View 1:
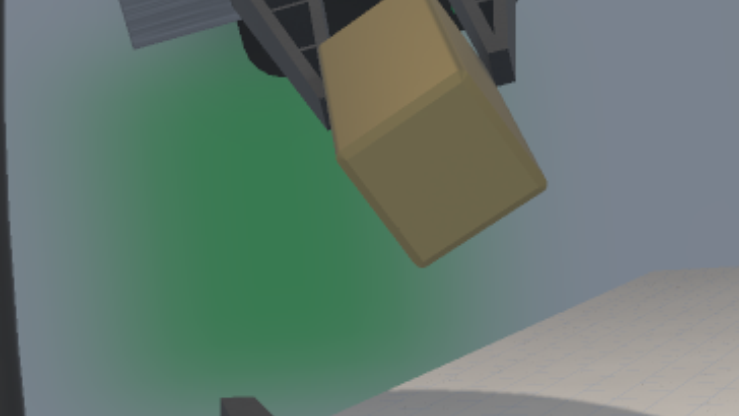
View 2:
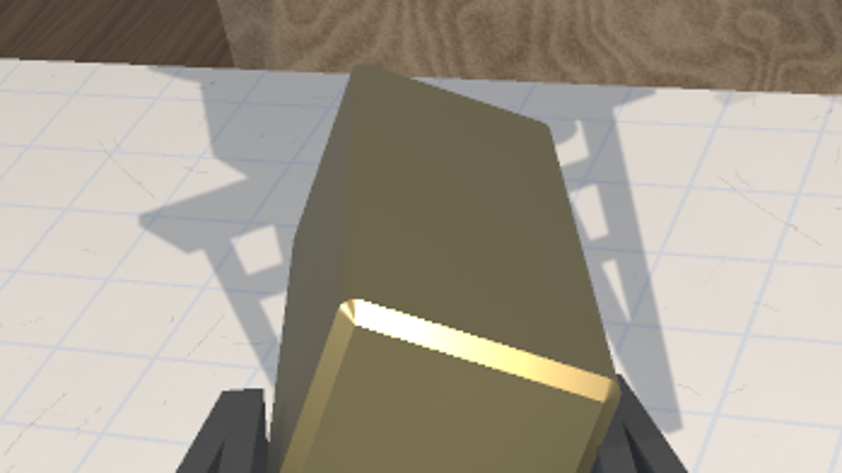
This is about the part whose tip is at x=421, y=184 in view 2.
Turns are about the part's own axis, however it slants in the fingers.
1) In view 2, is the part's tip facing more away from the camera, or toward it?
Away
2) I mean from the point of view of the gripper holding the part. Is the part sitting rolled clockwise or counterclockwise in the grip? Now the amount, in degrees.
21 deg clockwise
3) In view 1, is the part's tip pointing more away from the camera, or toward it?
Toward
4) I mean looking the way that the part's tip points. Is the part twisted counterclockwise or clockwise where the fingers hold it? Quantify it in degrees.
21 deg clockwise
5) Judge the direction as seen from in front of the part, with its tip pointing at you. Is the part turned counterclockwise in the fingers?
Yes
